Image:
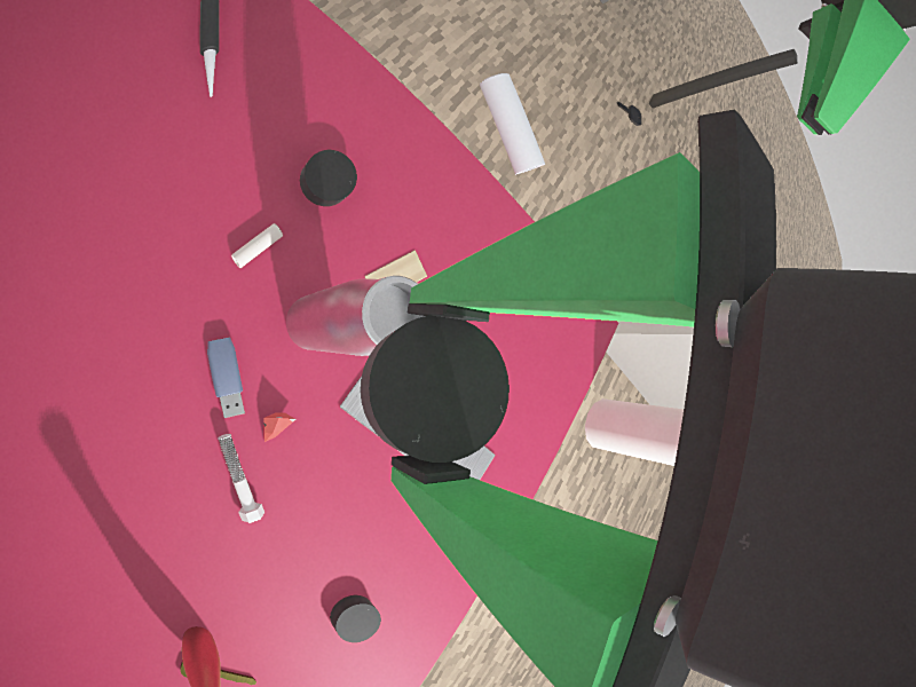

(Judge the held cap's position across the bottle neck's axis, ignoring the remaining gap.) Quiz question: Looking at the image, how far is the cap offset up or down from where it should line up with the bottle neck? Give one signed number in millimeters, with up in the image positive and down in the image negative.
-21.2 mm
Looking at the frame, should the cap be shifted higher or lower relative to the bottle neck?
Higher
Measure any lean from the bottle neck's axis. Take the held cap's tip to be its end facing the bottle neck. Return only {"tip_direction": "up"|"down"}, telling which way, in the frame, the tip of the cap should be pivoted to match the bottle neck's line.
{"tip_direction": "up"}
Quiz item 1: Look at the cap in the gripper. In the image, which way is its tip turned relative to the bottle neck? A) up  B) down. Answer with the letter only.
B
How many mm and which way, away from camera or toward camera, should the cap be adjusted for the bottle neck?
13.2 mm away from the camera.
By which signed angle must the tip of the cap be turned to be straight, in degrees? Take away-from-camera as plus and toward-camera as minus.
-12°
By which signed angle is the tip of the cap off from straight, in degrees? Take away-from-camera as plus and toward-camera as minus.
+12°
